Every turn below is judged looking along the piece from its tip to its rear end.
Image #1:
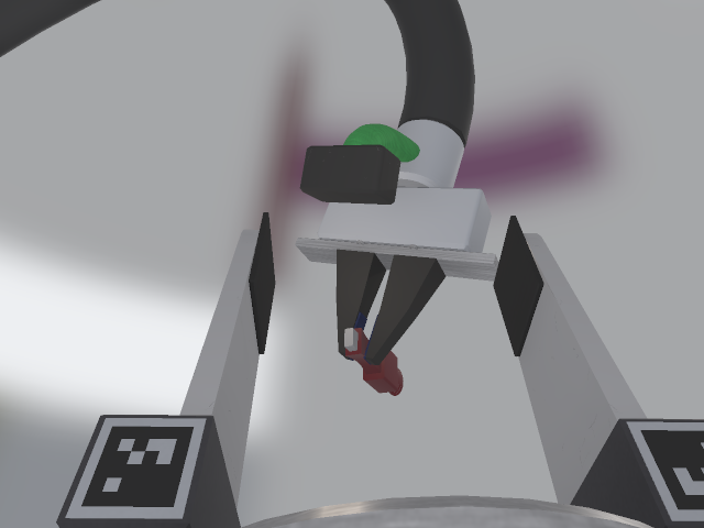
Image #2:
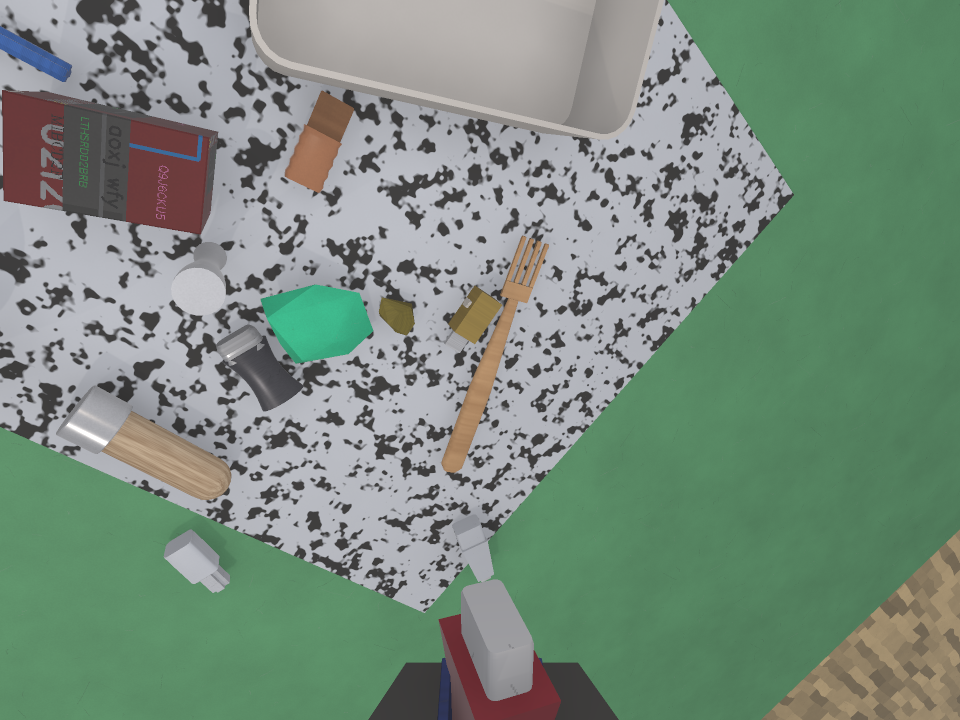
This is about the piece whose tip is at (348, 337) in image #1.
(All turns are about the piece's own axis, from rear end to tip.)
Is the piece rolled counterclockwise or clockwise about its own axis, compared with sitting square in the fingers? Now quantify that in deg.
counterclockwise, 19°
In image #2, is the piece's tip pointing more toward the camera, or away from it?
toward
